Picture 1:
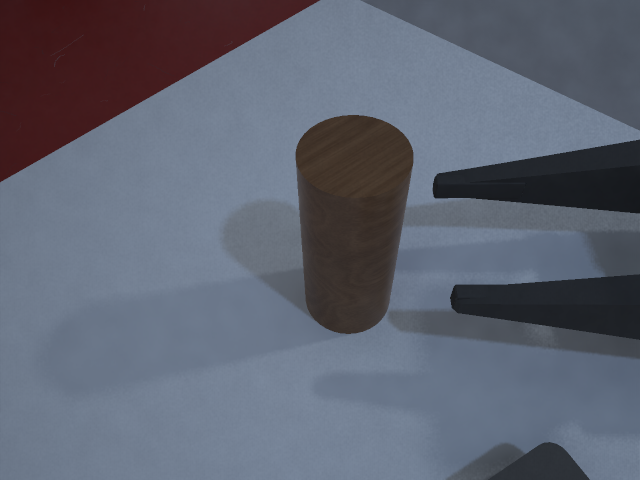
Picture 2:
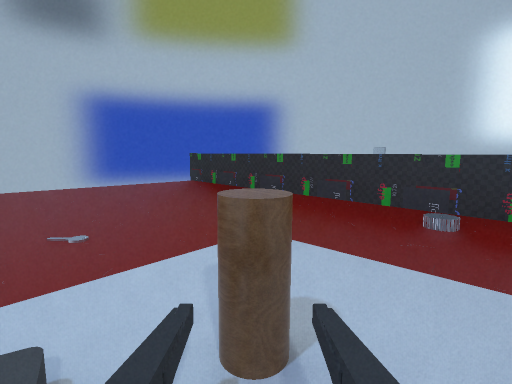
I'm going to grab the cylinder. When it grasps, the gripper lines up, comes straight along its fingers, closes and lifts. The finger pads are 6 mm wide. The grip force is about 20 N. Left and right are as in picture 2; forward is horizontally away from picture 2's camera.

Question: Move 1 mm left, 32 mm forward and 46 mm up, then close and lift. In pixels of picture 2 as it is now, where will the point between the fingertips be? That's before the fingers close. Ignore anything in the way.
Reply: [252, 191]

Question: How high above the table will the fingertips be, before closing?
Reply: 92 mm

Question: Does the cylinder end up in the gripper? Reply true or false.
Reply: true

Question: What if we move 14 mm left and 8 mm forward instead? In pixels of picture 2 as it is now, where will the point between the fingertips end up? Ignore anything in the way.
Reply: [222, 303]
